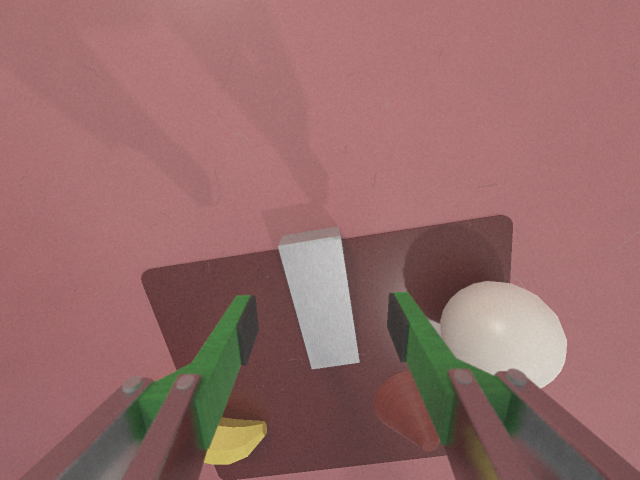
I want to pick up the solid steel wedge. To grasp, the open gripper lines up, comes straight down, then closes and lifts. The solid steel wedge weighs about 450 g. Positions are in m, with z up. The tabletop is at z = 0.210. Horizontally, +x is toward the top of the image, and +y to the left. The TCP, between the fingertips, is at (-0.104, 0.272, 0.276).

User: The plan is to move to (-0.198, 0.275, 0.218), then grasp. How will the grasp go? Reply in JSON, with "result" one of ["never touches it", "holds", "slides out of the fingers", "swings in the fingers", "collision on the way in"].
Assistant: {"result": "never touches it"}
